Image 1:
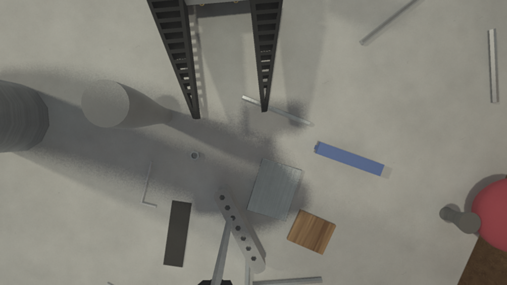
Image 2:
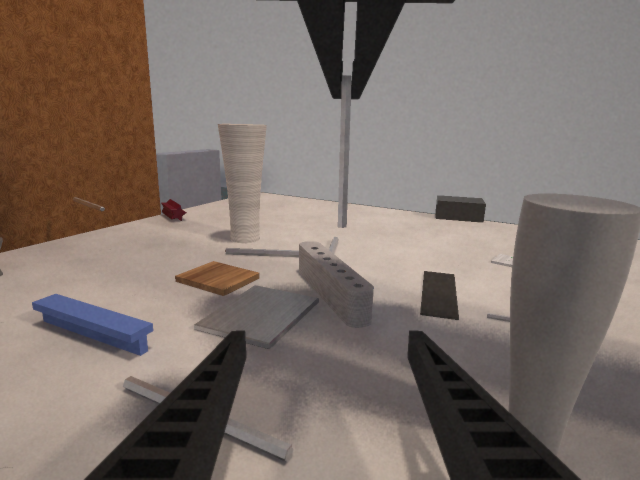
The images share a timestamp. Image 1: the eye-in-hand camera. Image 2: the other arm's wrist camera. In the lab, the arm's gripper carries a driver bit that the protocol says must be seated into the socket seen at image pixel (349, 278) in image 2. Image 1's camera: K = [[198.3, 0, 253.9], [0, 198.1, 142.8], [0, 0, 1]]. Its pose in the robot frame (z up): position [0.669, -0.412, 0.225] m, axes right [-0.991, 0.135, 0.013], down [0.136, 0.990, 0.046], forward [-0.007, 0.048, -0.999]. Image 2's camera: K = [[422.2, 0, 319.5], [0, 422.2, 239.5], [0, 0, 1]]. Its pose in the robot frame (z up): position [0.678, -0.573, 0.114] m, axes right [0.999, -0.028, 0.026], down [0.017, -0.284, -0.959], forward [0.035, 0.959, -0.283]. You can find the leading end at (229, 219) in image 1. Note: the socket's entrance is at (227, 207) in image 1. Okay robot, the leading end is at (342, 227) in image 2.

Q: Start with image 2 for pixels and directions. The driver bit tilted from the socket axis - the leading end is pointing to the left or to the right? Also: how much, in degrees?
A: Right, 0.7°
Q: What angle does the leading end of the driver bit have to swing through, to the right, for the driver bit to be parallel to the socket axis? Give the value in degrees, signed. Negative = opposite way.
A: -0.7
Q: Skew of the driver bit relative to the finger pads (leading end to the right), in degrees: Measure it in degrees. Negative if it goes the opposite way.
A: +1.5
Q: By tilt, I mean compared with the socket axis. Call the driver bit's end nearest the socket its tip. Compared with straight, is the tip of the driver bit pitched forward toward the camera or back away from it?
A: The tip is pitched forward toward the camera.
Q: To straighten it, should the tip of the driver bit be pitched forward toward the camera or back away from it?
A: The tip should be pitched back away from the camera.
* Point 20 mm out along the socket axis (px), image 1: (224, 215)
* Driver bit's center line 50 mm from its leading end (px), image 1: (221, 257)
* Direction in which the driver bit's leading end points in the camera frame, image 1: [-0.03, -0.09, 1.00]
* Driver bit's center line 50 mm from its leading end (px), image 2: (344, 136)
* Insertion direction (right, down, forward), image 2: [-0.03, 0.96, 0.28]
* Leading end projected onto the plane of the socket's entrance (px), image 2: (339, 278)
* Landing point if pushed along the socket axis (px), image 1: (232, 206)
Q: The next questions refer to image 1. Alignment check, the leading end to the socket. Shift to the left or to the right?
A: Left
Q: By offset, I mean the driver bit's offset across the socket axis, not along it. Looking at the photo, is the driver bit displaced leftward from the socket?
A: No
